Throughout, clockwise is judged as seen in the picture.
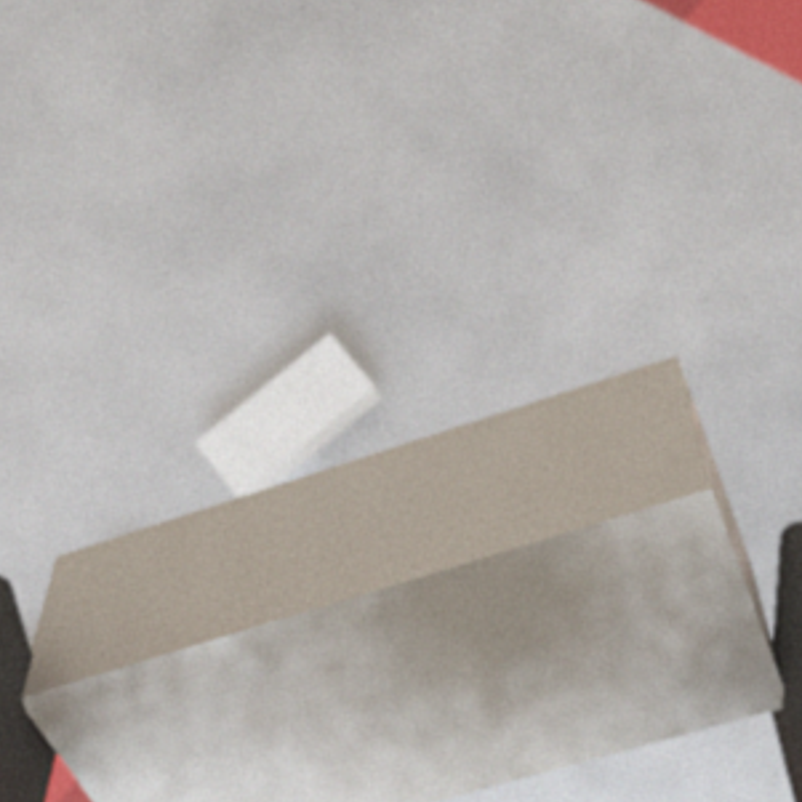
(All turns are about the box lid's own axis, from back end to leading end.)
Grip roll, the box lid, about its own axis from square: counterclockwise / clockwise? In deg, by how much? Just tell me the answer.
counterclockwise, 17.0°
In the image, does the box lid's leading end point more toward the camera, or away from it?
away
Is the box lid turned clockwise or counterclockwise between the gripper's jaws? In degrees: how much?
counterclockwise, 17.0°
